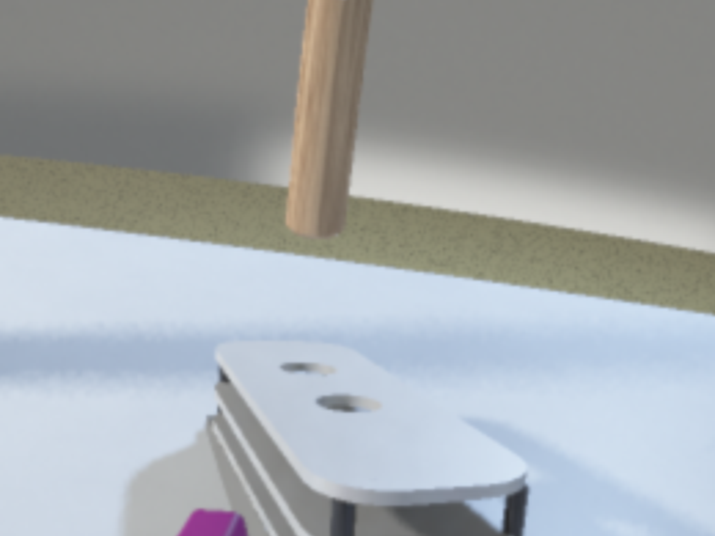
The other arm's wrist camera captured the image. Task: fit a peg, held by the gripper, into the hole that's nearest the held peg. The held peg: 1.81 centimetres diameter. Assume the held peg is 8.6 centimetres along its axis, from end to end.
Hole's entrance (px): (308, 368)
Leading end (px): (315, 230)
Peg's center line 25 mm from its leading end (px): (322, 151)
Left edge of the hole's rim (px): (279, 366)
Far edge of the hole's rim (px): (308, 362)
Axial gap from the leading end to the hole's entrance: 43.7 mm
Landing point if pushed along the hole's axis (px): (305, 371)
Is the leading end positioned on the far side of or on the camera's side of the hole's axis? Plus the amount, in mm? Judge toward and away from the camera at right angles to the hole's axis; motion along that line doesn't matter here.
Can't tell exactly from this view: somewhere between 16.0 mm to the camera's side and 1.0 mm to the far side. A closer look or another angle would help.
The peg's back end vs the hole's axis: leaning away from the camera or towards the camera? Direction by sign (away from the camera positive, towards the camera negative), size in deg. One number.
-19
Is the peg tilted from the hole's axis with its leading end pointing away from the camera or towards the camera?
Away
